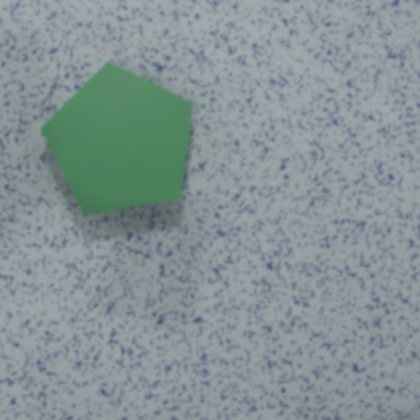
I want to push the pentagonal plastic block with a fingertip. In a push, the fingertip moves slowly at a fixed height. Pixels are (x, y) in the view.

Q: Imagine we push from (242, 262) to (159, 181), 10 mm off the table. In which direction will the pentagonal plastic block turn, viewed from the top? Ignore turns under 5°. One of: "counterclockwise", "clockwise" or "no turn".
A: no turn
